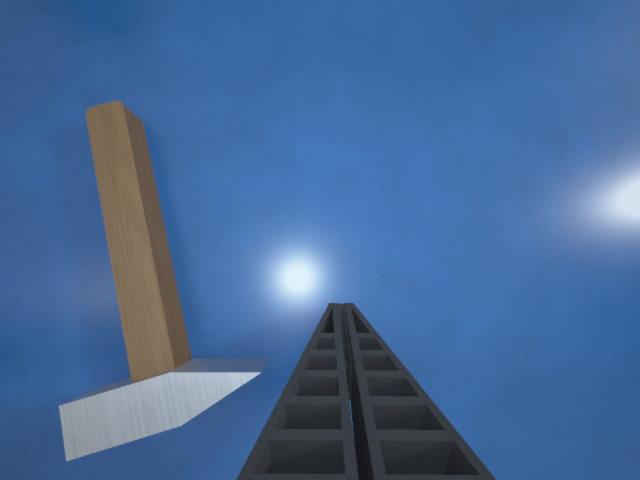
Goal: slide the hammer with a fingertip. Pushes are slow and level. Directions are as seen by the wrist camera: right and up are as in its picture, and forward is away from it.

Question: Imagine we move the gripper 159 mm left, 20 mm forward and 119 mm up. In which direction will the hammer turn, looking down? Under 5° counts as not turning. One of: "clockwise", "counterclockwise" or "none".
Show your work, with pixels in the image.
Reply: The push goes from (340, 317) to (71, 108).
In the image, it goes mostly left.
The center of mass is at (156, 380). Projected to the push's height, it's at (163, 375).
The push's line passes above the center of mass.
Pushing left, above the center of mass, turns it counterclockwise.
Answer: counterclockwise
